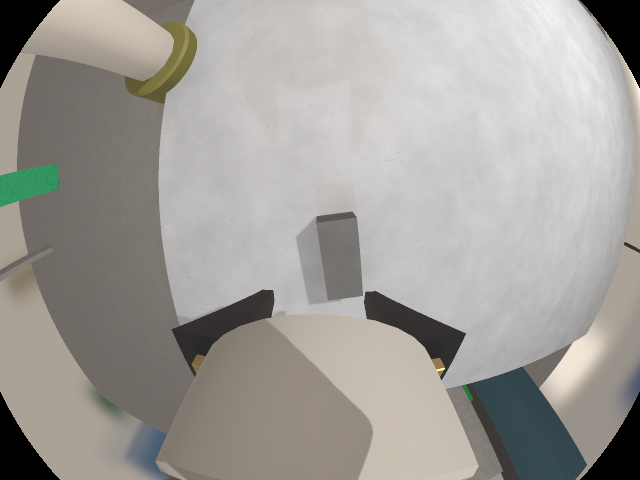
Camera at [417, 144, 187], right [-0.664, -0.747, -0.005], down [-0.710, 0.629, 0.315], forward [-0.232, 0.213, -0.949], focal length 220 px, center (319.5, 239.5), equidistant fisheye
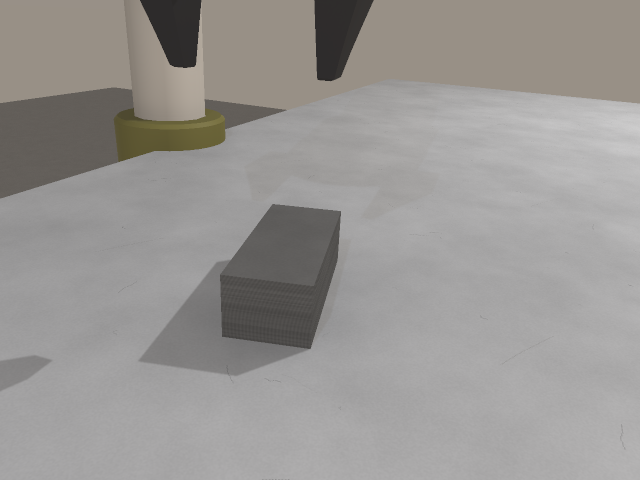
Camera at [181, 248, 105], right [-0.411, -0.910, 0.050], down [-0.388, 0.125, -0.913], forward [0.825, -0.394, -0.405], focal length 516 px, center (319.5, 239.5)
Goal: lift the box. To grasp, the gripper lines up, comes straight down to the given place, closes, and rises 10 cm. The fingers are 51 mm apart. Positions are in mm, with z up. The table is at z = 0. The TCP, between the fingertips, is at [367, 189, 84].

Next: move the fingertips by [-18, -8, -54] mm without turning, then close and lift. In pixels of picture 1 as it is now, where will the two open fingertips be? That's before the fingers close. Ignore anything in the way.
[309, 267] and [373, 268]

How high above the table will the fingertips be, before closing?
30 mm

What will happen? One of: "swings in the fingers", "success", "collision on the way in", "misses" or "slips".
misses

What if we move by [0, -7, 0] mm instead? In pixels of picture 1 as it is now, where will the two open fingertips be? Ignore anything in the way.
[281, 289] and [373, 290]

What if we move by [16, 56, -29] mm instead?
[219, 299] and [283, 304]
